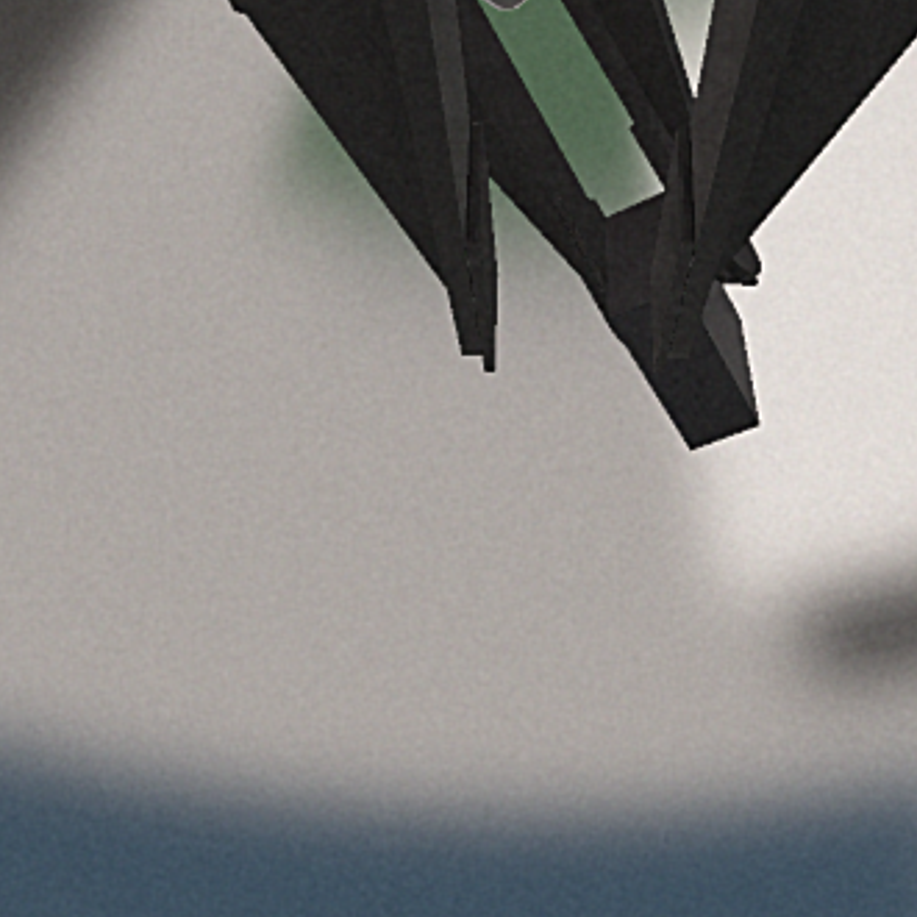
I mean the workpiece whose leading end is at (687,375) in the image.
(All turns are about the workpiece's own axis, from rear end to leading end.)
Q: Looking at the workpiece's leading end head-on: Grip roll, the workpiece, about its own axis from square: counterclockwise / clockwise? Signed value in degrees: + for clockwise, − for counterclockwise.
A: 17
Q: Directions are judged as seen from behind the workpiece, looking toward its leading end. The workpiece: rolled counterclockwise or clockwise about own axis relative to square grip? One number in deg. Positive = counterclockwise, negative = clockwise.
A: 17
